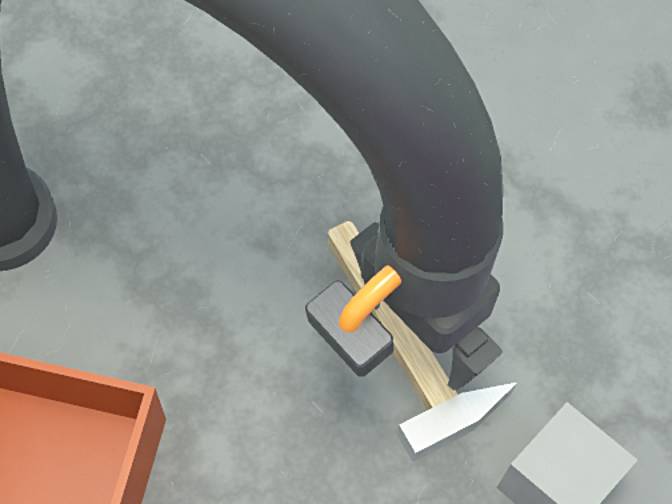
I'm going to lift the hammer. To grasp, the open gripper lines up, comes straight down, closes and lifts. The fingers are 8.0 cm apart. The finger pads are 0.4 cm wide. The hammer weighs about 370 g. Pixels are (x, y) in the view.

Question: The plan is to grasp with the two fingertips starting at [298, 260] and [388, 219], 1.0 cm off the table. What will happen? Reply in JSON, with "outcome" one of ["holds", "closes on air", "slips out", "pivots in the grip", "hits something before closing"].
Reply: {"outcome": "pivots in the grip"}
